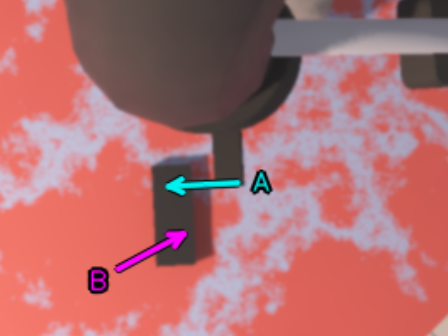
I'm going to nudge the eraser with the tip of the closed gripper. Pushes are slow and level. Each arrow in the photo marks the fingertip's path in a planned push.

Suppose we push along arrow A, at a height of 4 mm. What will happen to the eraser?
It slides, and turns counterclockwise by about 35° (seen from above).
